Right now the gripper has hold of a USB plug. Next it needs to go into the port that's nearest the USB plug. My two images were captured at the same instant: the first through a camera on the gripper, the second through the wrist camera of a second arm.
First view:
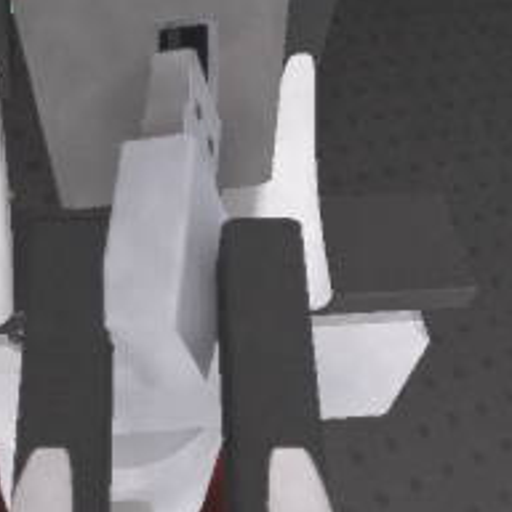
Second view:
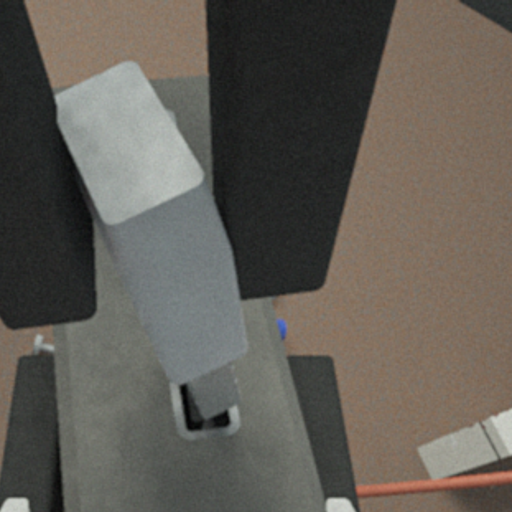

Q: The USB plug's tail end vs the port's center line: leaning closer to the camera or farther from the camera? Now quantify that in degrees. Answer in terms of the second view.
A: Closer, 3 degrees
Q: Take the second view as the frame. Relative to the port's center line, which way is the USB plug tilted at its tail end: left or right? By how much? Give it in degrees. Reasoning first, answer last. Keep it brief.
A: Tip at (201, 367)
30 mm back along its center line: (128, 159)
If it were straight, that would be at (234, 142)
The difference has a component of 102.3 px left
At about 15.68 px/mm, that's 102.3 / 15.68 = 6.5 mm
Its tail end leans asin(6.5 / 30) = 13° that way, so its tip points right
Answer: Left, 13 degrees
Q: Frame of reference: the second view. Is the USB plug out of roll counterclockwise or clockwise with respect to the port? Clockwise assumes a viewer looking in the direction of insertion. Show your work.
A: Across its tip, its midline runs from (183, 376) to (220, 358)
Matched to the port, that would run from (181, 371) to (221, 362)
So it's rolled about 14° counterclockwise
Answer: Counterclockwise
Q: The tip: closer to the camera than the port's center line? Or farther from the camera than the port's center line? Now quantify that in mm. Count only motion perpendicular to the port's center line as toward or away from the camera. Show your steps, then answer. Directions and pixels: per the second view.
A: The second view: tip at (201, 367), port at (199, 379)
The first view: tip at (188, 89), port at (184, 69)
Let g be the gap along the axis, d the offset away from the second view's camera, and s the offset to the right in the second view
s ≈ 0.0 mm
In the second view it looks 1.3 mm out along the axis: 0.46 g + 0.89 d = 1.3
In the first view it looks 2.1 mm out along the axis: 0.73 g - 0.62 d + 0.27 s = 2.1
Solving: g = 2.9 mm, d = 0.0 mm
Answer: 0.0 mm
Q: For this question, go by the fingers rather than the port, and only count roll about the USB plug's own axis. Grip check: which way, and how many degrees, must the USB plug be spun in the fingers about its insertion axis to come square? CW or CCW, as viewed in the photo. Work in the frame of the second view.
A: CW 17°
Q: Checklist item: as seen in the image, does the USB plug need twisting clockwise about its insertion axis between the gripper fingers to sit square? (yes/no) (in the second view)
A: Yes
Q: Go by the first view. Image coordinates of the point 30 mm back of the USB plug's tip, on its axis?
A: (159, 339)
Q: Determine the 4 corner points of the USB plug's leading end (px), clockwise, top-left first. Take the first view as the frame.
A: (151, 52), (194, 46), (221, 123), (182, 128)
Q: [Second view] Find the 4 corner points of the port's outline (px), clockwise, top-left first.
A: (169, 334), (212, 329), (232, 426), (186, 432)
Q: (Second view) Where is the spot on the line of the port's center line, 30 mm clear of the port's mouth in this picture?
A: (229, 177)
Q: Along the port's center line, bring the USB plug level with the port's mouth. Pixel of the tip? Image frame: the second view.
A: (199, 379)
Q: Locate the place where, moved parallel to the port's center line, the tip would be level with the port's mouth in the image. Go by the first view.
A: (184, 69)
